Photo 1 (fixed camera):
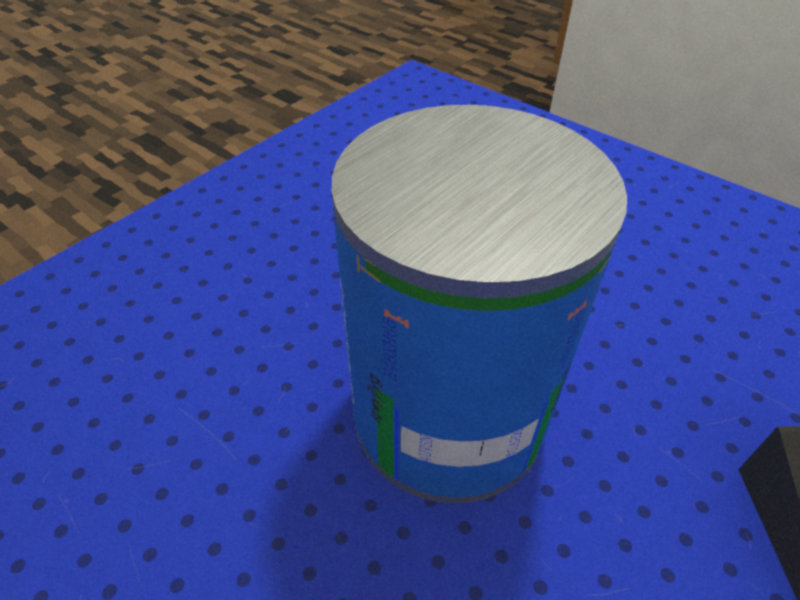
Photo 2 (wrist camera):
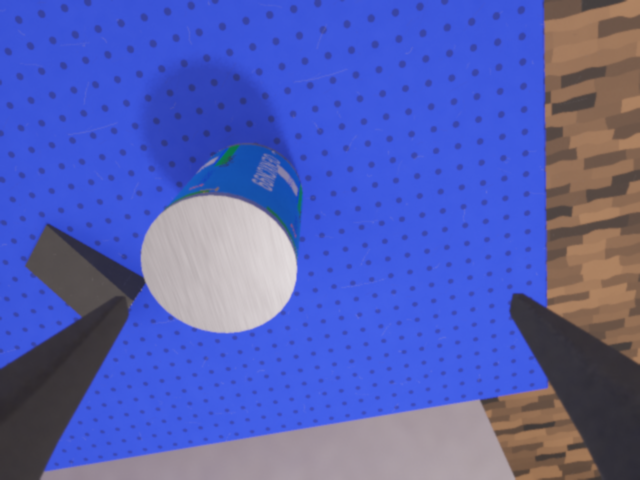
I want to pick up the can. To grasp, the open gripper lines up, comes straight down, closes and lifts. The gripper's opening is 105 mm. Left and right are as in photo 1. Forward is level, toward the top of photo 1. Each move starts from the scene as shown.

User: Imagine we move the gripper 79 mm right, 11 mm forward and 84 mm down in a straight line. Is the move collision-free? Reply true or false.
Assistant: true

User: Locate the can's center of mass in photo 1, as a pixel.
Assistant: (460, 320)

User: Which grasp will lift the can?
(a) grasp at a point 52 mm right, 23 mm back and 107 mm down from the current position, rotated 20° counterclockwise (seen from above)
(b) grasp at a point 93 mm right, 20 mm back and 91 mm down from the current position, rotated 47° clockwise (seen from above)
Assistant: (a)

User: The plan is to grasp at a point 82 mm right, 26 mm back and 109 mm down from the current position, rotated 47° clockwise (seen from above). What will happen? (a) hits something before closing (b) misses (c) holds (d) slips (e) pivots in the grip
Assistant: d

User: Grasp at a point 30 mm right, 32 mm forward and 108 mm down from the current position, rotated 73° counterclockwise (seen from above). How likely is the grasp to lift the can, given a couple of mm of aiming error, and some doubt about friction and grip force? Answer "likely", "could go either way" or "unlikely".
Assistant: unlikely

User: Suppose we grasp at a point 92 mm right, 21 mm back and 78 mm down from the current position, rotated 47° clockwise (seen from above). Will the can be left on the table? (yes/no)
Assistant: yes

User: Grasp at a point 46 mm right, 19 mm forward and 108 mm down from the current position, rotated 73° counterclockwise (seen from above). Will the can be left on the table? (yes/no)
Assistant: yes

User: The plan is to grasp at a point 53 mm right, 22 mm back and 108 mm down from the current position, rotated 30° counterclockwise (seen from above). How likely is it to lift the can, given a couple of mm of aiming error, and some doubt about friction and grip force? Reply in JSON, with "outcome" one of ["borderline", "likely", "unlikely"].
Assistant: {"outcome": "likely"}

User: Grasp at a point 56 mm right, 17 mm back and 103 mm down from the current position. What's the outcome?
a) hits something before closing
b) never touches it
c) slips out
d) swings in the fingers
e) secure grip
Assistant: e

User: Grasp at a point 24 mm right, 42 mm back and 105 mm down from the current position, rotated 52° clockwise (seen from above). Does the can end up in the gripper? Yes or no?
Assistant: No

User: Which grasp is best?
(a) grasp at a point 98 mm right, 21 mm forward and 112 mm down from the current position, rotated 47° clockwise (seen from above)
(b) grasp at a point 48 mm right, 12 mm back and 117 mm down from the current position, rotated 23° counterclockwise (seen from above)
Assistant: (b)
